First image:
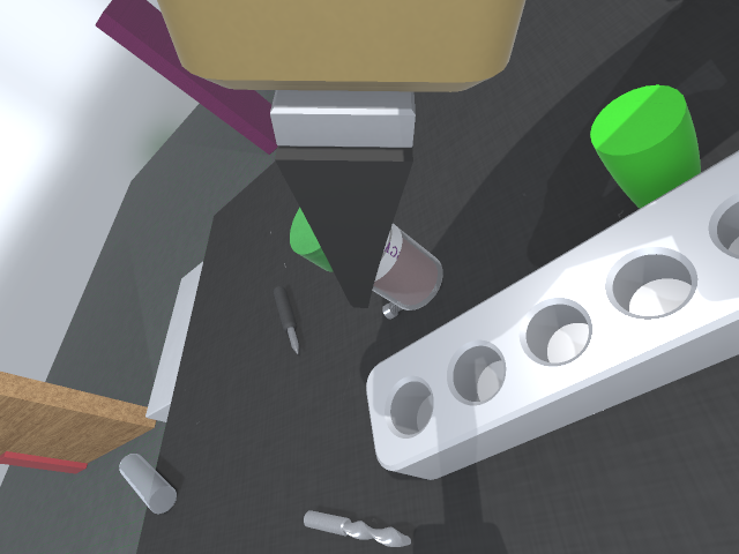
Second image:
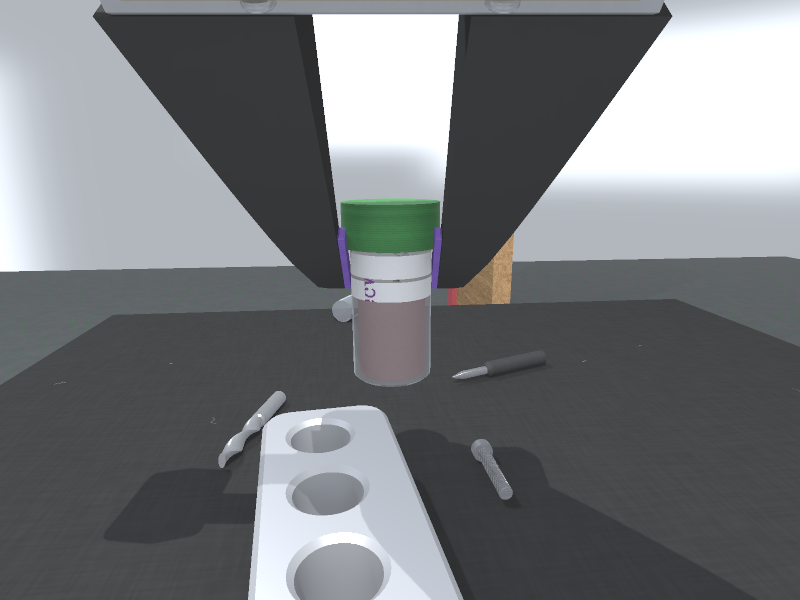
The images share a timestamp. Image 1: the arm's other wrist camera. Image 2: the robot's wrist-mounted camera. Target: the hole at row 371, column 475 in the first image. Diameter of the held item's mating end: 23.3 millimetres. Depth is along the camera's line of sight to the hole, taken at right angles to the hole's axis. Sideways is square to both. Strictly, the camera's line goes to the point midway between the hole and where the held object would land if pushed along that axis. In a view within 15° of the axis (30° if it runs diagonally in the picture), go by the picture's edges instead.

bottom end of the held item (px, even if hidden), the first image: x=418, y=282
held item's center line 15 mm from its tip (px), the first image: x=393, y=265
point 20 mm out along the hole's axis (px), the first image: x=448, y=356
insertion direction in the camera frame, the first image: [0.66, 0.43, 0.61]
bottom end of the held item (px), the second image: x=392, y=372
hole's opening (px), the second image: x=328, y=487
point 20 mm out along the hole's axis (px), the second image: x=325, y=434
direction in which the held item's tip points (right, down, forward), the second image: [0.01, 0.97, 0.25]
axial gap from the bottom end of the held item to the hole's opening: 42.8 mm
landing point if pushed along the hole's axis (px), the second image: x=392, y=493
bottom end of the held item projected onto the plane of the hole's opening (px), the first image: x=475, y=323
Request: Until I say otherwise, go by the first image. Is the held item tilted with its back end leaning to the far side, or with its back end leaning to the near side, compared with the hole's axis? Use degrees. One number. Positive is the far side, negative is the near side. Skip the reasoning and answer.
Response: 0
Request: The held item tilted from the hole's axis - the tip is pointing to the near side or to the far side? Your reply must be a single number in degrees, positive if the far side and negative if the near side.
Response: 0
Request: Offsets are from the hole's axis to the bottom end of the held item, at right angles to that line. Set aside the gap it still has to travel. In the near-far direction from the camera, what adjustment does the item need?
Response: Move it nearer the camera.
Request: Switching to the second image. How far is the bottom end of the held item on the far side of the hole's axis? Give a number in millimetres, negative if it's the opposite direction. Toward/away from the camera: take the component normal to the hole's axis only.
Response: -5.2
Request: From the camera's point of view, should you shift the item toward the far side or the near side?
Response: The far side
